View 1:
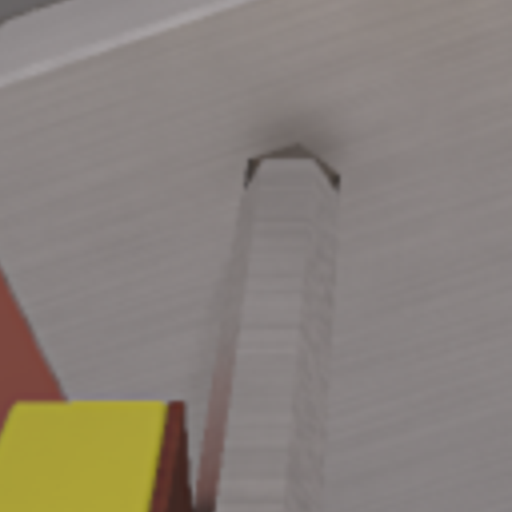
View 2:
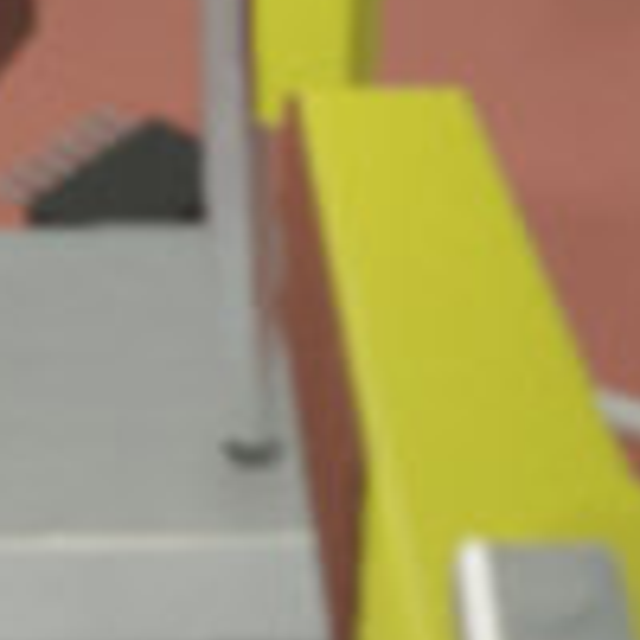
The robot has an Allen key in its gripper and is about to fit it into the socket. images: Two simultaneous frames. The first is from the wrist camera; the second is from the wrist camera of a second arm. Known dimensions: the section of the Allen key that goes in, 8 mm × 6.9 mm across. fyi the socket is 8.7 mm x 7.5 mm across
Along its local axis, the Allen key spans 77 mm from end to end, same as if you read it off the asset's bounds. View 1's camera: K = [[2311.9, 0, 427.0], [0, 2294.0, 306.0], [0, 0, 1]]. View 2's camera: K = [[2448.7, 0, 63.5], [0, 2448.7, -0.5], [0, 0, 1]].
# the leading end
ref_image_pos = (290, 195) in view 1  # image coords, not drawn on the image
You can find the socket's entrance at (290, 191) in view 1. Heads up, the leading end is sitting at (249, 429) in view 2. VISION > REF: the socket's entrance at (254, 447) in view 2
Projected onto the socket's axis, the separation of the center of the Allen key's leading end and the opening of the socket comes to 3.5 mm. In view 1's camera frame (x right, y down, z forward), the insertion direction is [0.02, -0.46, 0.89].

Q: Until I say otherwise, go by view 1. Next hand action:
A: Roll the Allen key 19° counterclockwise, as seen from its rear end. Shift the Allen key 0.1 cm farther from the camera. Then push it straight in.
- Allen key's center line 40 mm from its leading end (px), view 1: (263, 451)
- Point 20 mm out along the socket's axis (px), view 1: (271, 304)
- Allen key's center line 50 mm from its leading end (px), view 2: (233, 55)
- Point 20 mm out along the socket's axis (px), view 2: (254, 307)
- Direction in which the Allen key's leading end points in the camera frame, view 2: [0.07, 0.89, 0.44]
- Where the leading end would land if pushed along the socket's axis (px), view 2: (249, 453)
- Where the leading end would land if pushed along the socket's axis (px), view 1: (293, 177)
